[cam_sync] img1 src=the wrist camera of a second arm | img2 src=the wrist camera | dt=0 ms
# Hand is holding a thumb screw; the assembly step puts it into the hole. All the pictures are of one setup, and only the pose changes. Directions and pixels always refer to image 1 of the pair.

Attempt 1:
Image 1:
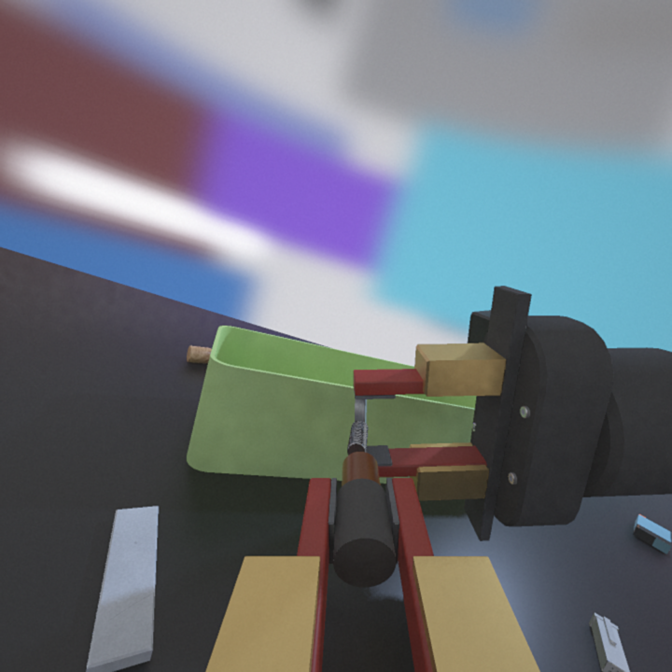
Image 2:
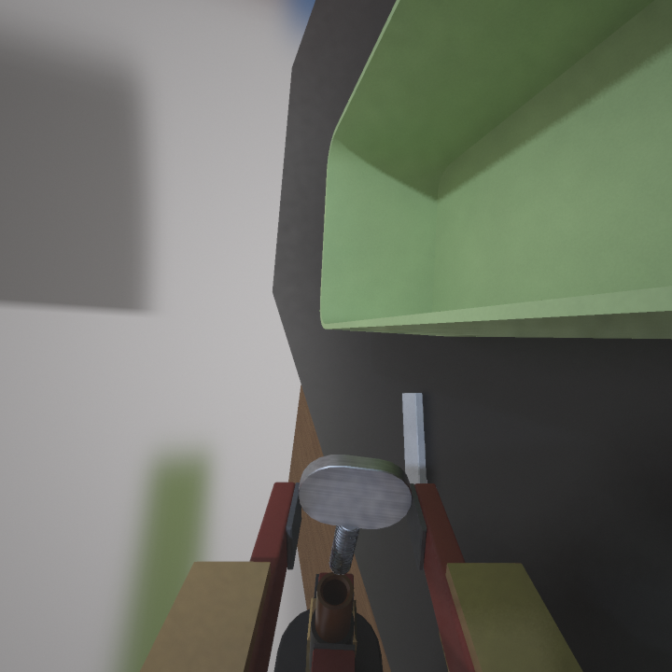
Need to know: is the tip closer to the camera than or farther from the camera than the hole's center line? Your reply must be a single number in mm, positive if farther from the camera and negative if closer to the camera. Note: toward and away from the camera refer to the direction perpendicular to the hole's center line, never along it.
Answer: +1.0
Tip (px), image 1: (356, 451)
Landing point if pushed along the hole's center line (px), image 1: (357, 469)
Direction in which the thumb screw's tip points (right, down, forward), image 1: [-0.09, 0.17, -0.98]
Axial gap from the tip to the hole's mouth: 11.0 mm

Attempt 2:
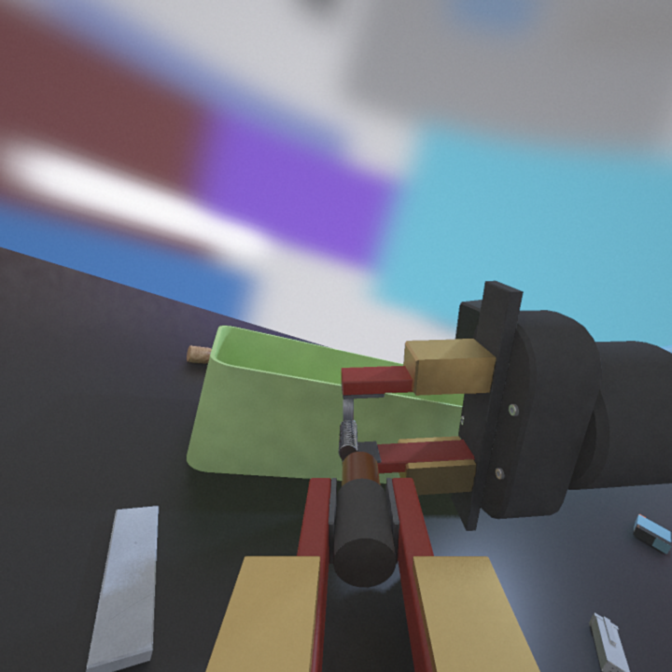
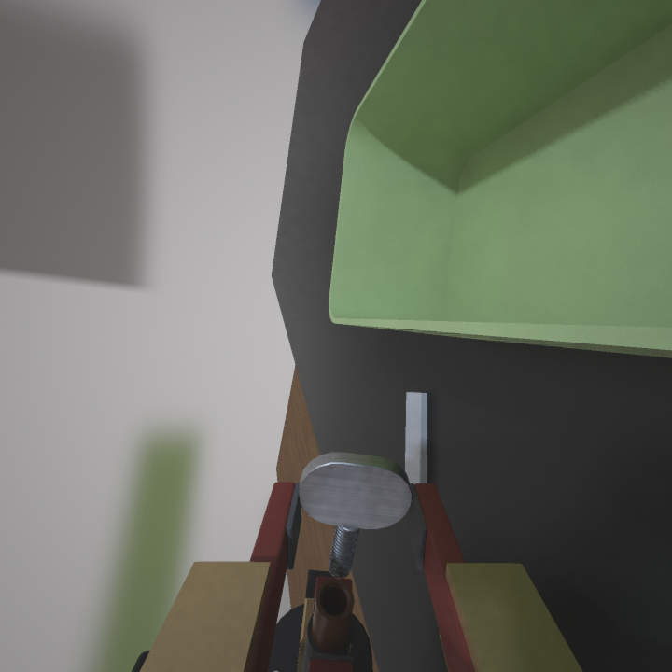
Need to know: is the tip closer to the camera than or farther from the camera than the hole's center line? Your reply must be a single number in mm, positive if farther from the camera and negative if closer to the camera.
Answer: +0.3
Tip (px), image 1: (348, 453)
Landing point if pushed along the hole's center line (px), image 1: (348, 467)
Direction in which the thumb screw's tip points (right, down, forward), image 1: [0.00, 0.23, -0.97]
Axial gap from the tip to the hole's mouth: 9.0 mm
